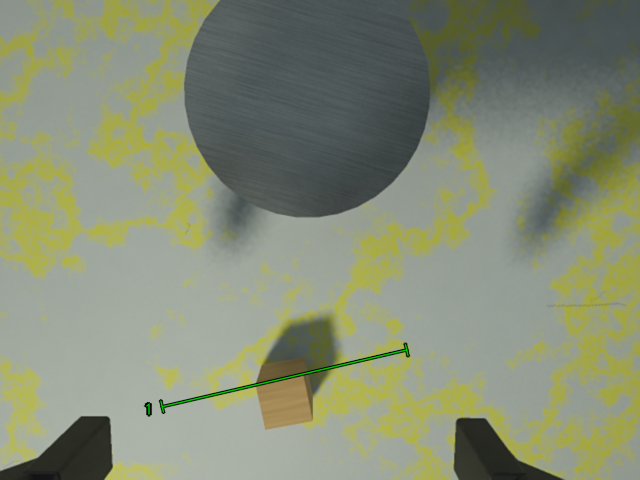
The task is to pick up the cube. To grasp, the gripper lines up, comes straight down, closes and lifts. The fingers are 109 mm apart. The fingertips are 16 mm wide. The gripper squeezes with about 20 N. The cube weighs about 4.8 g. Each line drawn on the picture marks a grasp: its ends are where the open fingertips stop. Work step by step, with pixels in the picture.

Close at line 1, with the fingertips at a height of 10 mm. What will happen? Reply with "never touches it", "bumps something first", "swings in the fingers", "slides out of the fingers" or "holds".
Open fingertips: [162, 406] and [406, 349]
Way in: clear.
The fingers overlap it by 10 mm from their tips.
Width at the pads: 19 mm
Once gripped, the pads press on it head-on.
Weight: about 4.8 g
Center of mass: [285, 391], 6 mm horizontally from the middle of where it's gripped
The pads can hold that.
Answer: holds
